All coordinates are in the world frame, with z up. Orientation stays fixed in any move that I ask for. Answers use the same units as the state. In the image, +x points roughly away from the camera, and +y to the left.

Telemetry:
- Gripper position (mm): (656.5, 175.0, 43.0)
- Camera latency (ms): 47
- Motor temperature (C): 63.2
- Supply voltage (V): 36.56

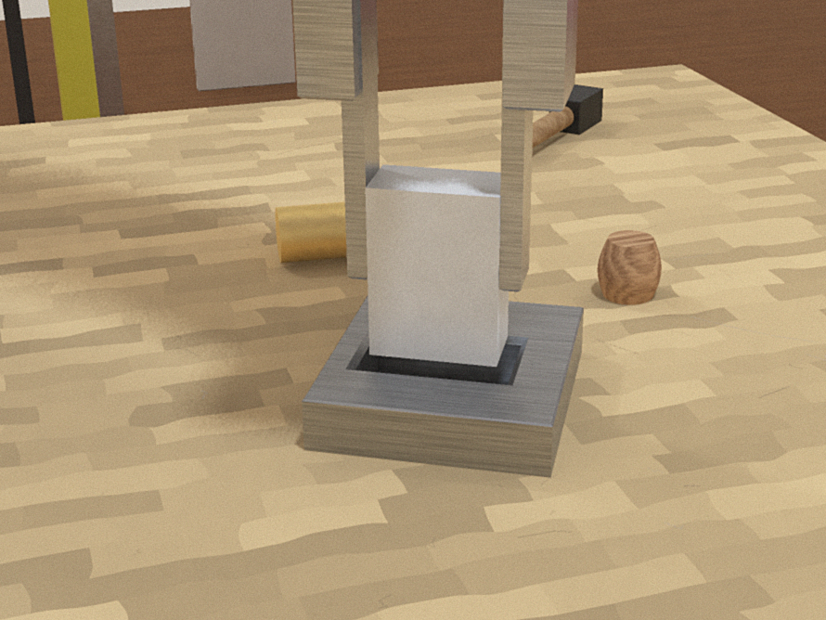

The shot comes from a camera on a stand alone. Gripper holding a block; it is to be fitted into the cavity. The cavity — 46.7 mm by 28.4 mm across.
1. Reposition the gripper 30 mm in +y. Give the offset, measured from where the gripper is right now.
(0.0, 30.0, 0.0)

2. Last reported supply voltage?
36.56 V
